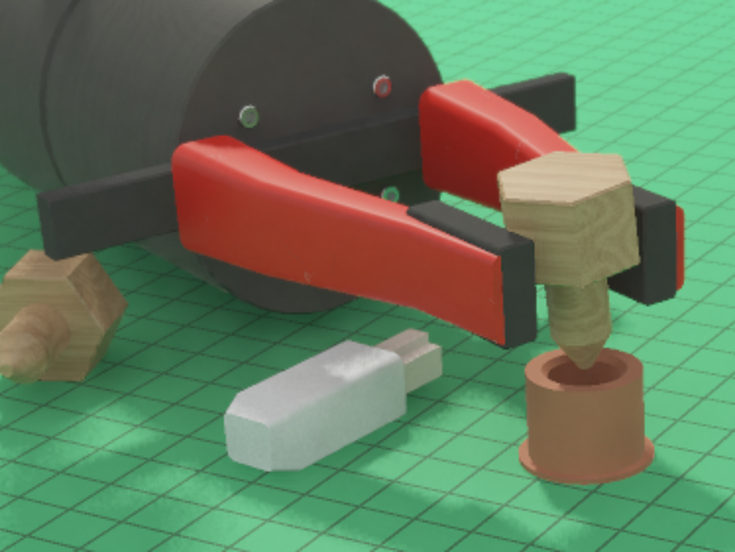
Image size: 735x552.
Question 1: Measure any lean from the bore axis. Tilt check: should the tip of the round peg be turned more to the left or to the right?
left
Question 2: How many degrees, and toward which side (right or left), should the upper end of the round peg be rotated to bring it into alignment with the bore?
5° to the right
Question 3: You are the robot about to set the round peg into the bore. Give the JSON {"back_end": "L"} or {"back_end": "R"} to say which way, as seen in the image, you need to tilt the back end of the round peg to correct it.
{"back_end": "R"}
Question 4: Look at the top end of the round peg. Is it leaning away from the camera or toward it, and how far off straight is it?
Toward the camera, 4 degrees
